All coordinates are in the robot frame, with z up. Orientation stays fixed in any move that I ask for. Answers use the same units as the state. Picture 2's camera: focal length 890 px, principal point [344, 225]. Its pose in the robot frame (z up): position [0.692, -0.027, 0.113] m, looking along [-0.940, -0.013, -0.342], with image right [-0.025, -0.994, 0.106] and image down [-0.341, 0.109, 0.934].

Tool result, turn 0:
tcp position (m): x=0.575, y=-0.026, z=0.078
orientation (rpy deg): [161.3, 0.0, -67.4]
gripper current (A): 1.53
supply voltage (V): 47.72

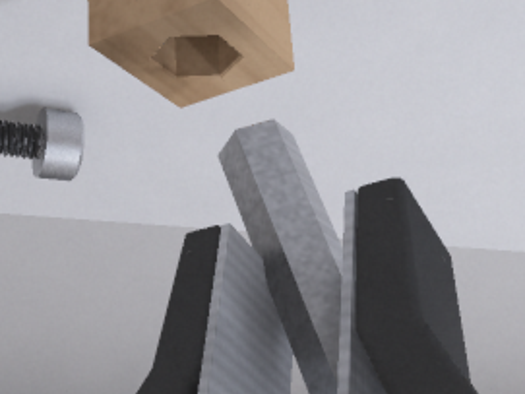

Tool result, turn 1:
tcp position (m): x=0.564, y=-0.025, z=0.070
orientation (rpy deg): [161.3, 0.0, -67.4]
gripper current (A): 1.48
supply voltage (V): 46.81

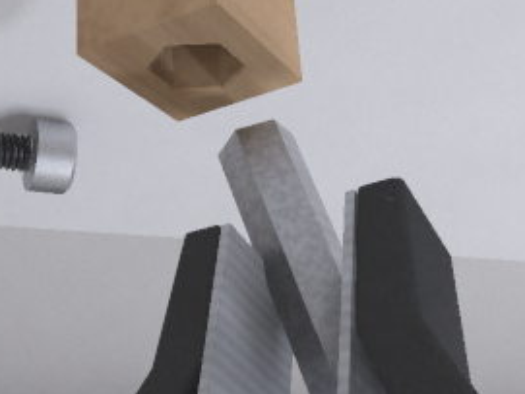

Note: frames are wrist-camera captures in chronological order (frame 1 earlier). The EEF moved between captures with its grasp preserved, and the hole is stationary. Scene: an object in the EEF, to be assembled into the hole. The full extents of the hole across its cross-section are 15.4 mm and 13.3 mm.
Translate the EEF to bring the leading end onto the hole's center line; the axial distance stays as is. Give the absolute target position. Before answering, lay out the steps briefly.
Now at x=0.564, y=-0.025, z=0.070
Move by x=0.011, y=0.007, z=0.000
x: 0.564 + 0.011 = 0.575
y: -0.025 + 0.007 = -0.018
z: 0.070 + 0.000 = 0.070
=> x=0.575, y=-0.018, z=0.070
